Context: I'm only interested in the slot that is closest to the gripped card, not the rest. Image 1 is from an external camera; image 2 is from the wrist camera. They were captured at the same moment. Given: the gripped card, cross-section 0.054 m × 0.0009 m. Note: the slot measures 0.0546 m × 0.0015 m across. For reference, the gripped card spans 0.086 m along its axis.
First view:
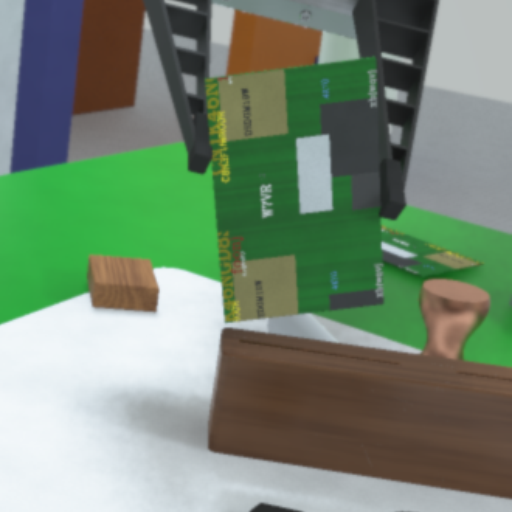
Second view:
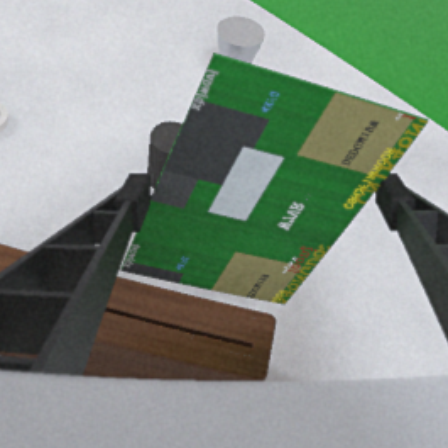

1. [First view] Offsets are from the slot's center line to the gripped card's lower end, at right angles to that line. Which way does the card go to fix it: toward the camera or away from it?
Away from the camera, 8.3 mm.
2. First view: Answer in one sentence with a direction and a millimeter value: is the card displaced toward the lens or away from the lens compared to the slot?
It is displaced 8.3 mm toward the lens.
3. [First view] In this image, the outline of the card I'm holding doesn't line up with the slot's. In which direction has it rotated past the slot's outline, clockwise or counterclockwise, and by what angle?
Counterclockwise, 10°.
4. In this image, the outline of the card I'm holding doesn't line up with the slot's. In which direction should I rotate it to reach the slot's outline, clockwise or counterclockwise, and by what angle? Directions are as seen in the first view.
Clockwise, 10°.
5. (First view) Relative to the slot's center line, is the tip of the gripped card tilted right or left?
right
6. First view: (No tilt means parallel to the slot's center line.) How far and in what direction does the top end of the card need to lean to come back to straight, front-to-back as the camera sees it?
6° away from the camera
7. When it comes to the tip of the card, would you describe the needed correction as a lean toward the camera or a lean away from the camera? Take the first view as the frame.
Toward
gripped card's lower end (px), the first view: [303, 313]
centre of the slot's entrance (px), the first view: [318, 352]
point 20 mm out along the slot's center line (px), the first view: [327, 298]
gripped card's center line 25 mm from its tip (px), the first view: [299, 245]
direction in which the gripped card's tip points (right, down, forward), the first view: [0.13, 0.94, 0.31]
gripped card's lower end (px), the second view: [205, 288]
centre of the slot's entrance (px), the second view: [171, 325]
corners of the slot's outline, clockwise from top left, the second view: [93, 303], [251, 342], [250, 346], [92, 307]
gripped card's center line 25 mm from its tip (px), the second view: [232, 243]
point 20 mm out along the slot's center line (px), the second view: [175, 295]
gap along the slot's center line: 16.1 mm
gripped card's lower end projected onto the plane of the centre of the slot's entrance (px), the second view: [199, 312]
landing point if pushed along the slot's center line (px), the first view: [296, 357]
